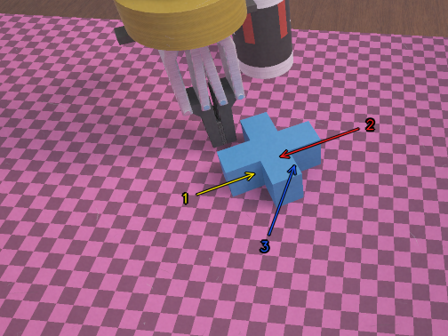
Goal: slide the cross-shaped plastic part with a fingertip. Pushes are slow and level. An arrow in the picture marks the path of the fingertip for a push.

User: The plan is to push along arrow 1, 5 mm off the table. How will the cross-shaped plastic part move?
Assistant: It slides along with almost no turn.
